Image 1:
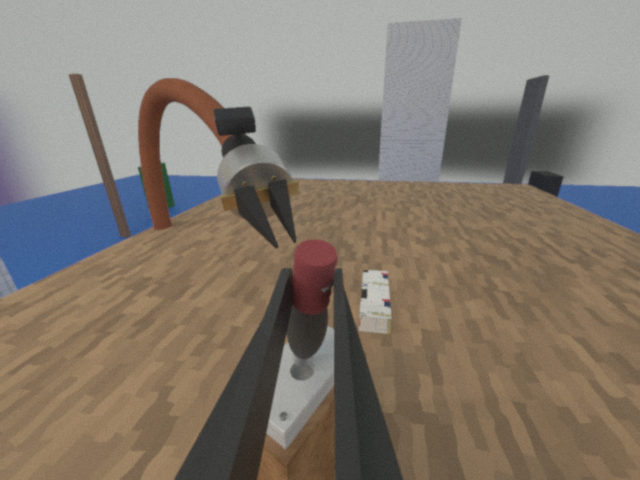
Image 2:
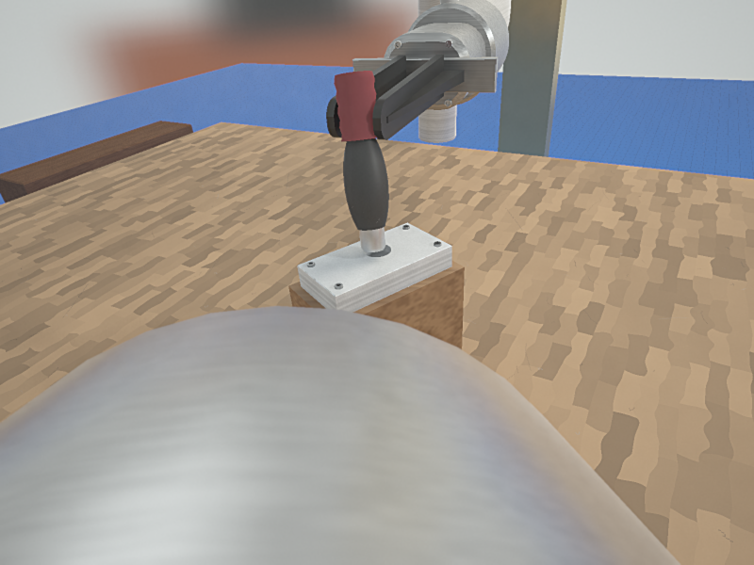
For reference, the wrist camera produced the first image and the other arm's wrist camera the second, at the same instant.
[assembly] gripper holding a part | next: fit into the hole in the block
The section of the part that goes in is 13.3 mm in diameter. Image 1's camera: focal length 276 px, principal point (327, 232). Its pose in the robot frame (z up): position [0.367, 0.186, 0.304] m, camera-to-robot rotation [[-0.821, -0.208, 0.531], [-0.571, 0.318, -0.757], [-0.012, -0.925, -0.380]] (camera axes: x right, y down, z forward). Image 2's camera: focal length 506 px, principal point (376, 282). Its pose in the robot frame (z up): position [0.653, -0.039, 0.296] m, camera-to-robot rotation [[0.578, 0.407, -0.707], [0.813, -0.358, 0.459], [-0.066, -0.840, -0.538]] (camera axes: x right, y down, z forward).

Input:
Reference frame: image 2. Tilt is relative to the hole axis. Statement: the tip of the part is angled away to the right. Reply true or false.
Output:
true
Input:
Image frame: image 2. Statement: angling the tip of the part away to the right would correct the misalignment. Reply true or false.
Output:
false
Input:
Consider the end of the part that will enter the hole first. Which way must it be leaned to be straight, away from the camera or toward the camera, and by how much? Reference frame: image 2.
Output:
Away from the camera, 15°
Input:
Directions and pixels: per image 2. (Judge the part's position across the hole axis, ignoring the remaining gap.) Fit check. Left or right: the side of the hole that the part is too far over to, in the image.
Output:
Left
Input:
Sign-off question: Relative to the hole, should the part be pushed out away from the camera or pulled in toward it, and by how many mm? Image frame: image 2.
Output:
Out away from the camera, 5.2 mm
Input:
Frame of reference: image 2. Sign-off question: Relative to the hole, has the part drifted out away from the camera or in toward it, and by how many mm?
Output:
In toward the camera, 5.2 mm
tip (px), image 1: (302, 358)
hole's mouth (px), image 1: (302, 369)
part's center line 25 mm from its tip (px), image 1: (305, 334)
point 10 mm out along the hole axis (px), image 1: (301, 357)
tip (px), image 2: (373, 249)
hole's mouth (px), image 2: (377, 250)
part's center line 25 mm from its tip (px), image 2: (368, 202)
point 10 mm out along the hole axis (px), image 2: (376, 233)
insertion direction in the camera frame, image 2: [0.07, 0.84, 0.54]
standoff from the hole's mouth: 3.3 mm
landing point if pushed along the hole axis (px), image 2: (374, 255)
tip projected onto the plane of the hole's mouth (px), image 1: (302, 362)
